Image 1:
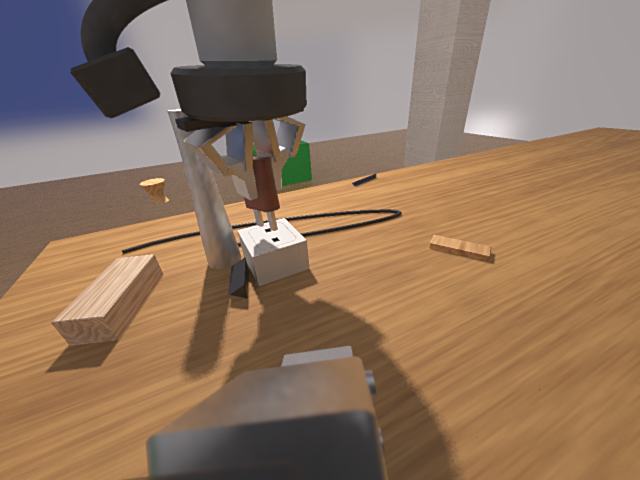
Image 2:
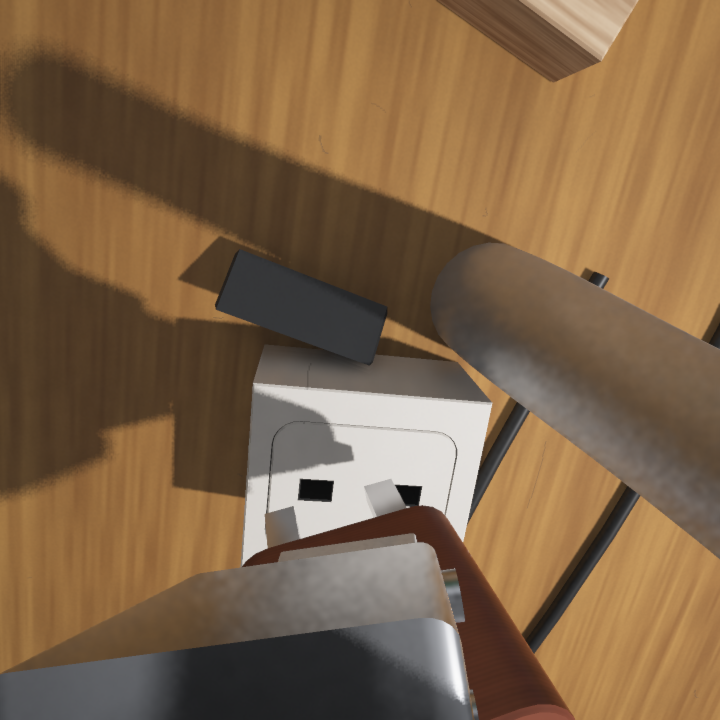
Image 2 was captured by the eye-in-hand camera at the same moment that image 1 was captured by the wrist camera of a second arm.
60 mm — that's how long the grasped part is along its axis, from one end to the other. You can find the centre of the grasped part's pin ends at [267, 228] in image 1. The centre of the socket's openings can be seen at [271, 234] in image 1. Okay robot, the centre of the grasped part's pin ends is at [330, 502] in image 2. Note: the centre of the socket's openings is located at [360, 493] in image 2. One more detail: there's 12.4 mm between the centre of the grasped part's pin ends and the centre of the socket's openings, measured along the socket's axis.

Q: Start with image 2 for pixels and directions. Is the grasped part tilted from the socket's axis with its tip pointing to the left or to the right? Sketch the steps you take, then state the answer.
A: Tip at [330, 502]
10 mm back along its center line: [338, 530]
If it were straight, that would be at [332, 530]
The difference has a component of 6.6 px to the right
At about 4.99 px/mm, that's 6.6 / 4.99 = 1.3 mm
Its rear end leans asin(1.3 / 10) = 7° that way, so its tip points to the left
Answer: Left
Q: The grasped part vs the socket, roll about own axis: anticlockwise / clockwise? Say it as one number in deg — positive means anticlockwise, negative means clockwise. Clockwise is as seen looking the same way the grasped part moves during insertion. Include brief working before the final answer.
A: Across its tip, its midline runs from [266, 520] to [391, 484]
Matched to the socket, that would run from [264, 503] to [391, 501]
So it's rolled about 17° anticlockwise
Answer: 17
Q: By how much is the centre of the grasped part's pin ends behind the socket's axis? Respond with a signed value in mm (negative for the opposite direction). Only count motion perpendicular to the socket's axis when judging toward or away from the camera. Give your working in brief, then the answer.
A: Image 2: tip at [330, 502], socket at [360, 493]
Image 1: tip at [267, 228], socket at [271, 234]
Let g be the gap along the axis, d the offset away from image 2's camera, and s the offset to the right in image 2
s ≈ -7.2 mm
In image 2 it looks 0.8 mm out along the axis: 0.54 g + 0.84 d + 0.04 s = 0.8
In image 1 it looks 6.7 mm out along the axis: 0.89 g + 0.21 d + 0.42 s = 6.7
Solving: g = 12.5 mm, d = -6.8 mm
Answer: -6.8
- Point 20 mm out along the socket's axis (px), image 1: [268, 215]
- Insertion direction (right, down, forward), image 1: [0.06, 0.85, 0.52]
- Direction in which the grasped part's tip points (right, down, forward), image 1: [0.13, 0.90, 0.41]
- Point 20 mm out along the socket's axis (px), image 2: [368, 545]
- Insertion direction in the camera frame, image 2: [-0.09, -0.30, 0.95]
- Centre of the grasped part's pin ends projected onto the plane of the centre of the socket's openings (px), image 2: [328, 473]
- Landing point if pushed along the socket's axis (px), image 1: [269, 240]
